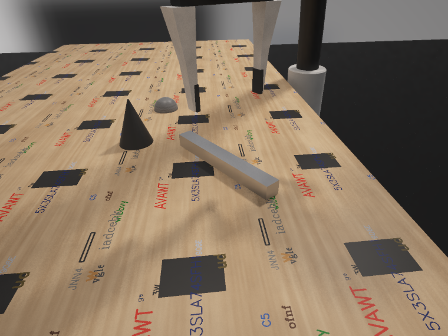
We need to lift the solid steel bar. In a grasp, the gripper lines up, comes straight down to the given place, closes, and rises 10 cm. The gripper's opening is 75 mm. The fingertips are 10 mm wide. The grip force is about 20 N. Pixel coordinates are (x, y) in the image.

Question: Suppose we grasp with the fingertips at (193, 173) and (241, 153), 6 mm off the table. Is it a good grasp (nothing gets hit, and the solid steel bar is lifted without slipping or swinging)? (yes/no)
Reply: yes
